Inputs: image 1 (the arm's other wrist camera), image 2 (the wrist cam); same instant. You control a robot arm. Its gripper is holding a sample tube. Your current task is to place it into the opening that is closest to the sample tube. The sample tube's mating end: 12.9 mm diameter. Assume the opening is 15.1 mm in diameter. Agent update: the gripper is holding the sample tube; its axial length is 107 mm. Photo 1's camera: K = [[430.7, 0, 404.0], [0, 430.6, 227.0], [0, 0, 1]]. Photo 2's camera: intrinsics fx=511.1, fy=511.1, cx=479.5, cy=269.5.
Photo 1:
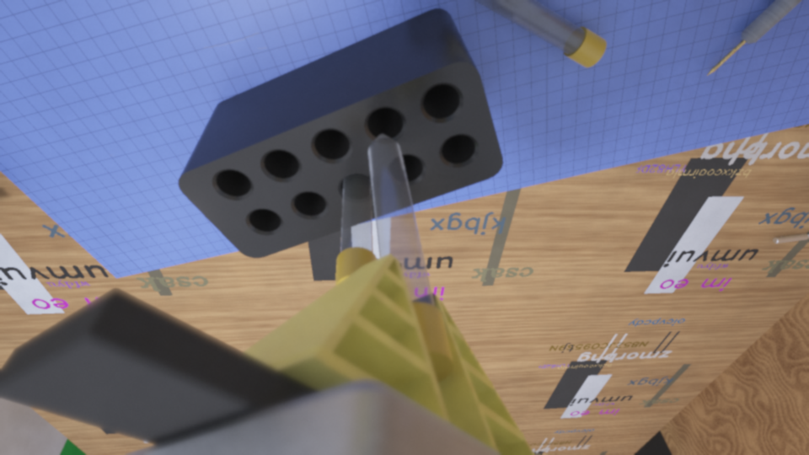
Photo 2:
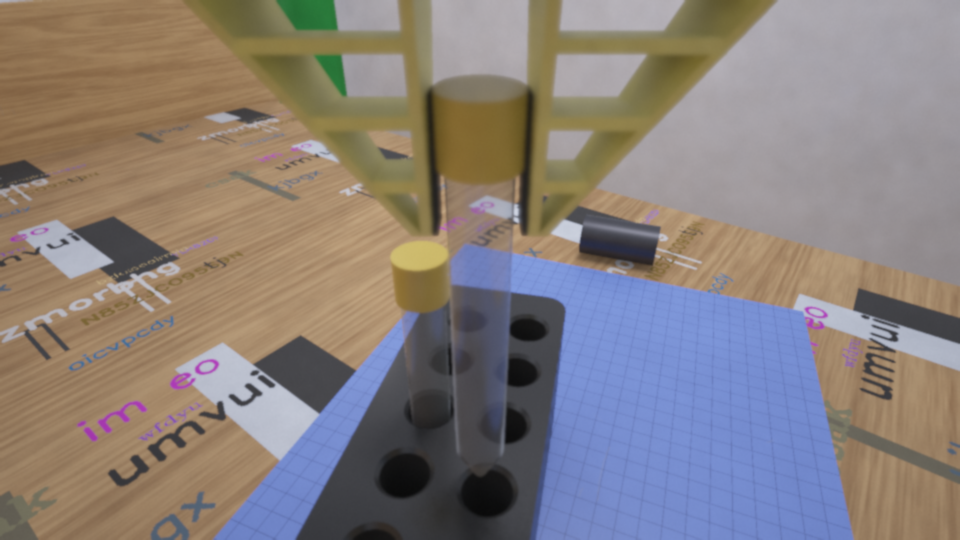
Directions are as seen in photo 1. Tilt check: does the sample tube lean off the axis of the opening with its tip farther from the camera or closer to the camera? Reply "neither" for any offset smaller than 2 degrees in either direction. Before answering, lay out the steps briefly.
If it were straight, the sample tube would be seen about 31° from end-on
It's seen about 30° from end-on
Its tail end leans 31 - 30 = 1° closer to the camera, so its tip points farther from the camera
Answer: neither
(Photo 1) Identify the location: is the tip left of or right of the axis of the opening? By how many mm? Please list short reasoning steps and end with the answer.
Tip at x=382, y=137, opening at x=385, y=125
Gap along the axis ≈ 3.5 mm
Pushed straight in, it lands at x=381, y=133
Its miss has a component of 4.3 px left
Scale that way ≈ 2.39 px/mm
Offset = 4.3 / 2.39 = 1.8 mm
Answer: 1.8 mm left
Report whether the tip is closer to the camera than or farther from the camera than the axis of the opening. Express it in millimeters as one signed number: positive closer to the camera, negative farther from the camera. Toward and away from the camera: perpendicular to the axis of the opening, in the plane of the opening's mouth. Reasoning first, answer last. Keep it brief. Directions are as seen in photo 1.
Photo 1: tip at x=382, y=137, opening at x=385, y=125
Photo 2: tip at x=480, y=471, opening at x=487, y=489
Let g be the gap along the axis, d the offset away from photo 1's camera, and s the offset to the right in photo 1
s ≈ -1.8 mm
In photo 1 it looks 4.7 mm out along the axis: 0.49 g + 0.87 d + 0.01 s = 4.7
In photo 2 it looks -2.1 mm across the axis (right is positive): -0.86 d - 0.51 s = -2.1
Solving: g = 3.4 mm, d = 3.5 mm
Answer: -3.5
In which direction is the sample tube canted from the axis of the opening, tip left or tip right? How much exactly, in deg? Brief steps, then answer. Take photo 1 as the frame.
Tip at x=382, y=137
50 mm back along its center line: x=394, y=213
If it were straight, that would be at x=388, y=217
The difference has a component of 6.7 px right
At about 3.03 px/mm, that's 6.7 / 3.03 = 2.2 mm
Its tail end leans asin(2.2 / 50) = 3° that way, so its tip points left
Answer: 3 degrees left
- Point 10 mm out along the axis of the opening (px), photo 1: x=386, y=138
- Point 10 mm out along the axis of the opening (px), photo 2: x=487, y=467
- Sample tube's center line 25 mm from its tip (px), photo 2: x=480, y=414
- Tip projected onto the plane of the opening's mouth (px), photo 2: x=480, y=478
